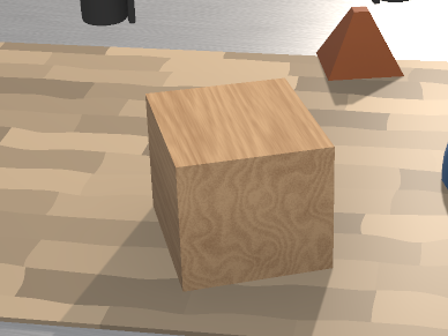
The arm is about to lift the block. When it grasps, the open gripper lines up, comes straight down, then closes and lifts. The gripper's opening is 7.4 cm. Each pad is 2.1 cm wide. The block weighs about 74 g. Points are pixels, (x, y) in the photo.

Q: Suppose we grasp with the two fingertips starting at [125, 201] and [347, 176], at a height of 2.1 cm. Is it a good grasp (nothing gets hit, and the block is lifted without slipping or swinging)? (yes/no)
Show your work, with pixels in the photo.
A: Way in: clear.
The fingers overlap it by 2.3 cm from their tips.
Width at the pads: 4.9 cm
Once gripped, the pads press on it head-on.
Weight: about 74 g
Center of mass: [236, 178], 0.4 cm horizontally from the middle of where it's gripped
The pads can hold that.
Answer: yes
